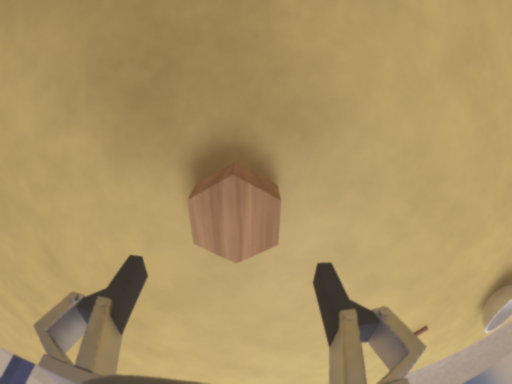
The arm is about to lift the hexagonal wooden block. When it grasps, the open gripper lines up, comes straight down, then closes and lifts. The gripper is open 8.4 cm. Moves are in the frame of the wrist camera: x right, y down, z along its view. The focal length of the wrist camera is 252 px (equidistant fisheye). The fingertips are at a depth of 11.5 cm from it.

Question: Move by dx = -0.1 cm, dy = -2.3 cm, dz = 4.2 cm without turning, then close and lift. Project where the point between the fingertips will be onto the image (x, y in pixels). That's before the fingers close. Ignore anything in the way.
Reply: (232, 217)

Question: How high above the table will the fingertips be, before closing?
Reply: 1.9 cm

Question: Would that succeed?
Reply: Yes.
